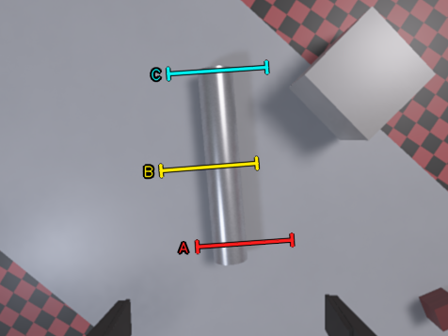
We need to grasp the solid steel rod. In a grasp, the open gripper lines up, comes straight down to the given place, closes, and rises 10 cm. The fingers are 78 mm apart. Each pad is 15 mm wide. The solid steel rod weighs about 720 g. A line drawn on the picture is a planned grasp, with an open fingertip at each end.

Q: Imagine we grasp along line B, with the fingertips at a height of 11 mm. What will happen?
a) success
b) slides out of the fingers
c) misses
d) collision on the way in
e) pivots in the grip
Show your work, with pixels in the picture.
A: Open fingertips: [161, 170] and [256, 163]
Way in: clear.
The fingers overlap it by 16 mm from their tips.
Width at the pads: 27 mm
Once gripped, the pads press on it head-on.
Weight: about 720 g
Center of mass: [223, 166], 0 mm horizontally from the middle of where it's gripped
The pads can hold that.
Answer: a
